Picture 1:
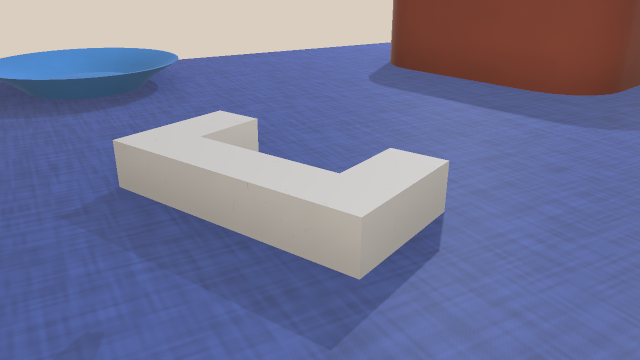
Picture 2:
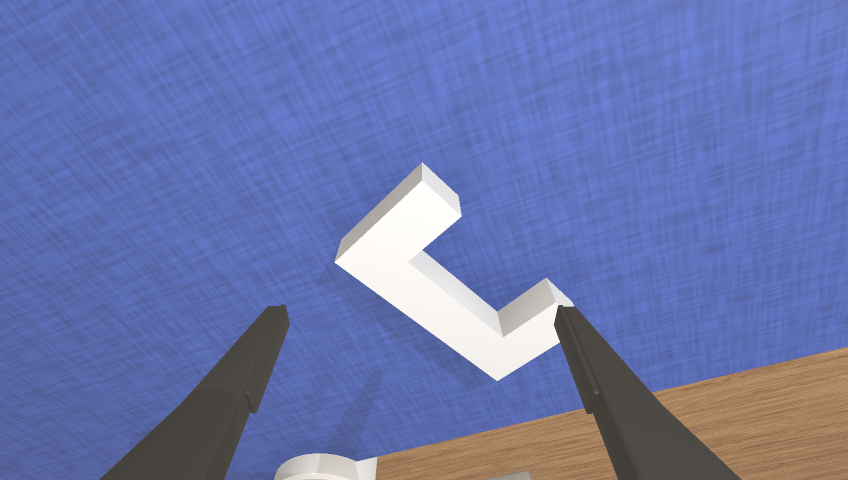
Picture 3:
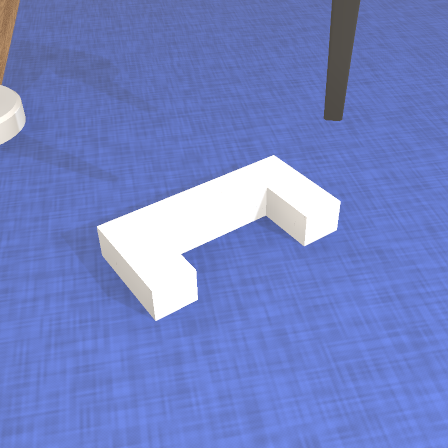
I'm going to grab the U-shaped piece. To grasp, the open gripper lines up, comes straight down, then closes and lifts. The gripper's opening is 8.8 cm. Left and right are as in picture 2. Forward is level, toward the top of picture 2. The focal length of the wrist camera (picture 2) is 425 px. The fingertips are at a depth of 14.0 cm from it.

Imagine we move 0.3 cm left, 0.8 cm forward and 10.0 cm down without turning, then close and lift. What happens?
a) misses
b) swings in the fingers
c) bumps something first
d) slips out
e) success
d
